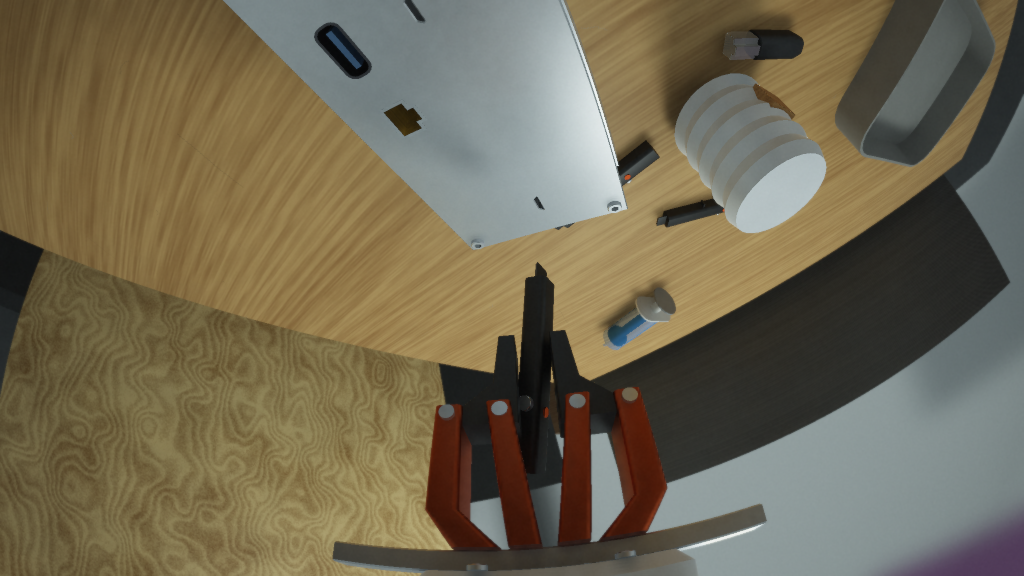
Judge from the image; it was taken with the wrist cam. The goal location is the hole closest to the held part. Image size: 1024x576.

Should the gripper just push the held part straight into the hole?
No. Swing the held part's rear end 7° right, pivoting on its leading end. Roll it 4° clockwise, as seen from its rear end. Move the held part 1.9 mm right. Then guide it straight in.
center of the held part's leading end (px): [540, 267]
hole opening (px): [538, 204]
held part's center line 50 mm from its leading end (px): [533, 404]
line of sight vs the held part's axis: 63°
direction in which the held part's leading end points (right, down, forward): [0.07, -0.91, 0.40]
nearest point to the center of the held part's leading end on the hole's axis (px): [545, 267]
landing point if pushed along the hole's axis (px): [533, 203]
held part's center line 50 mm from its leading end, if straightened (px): [553, 403]
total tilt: 8°
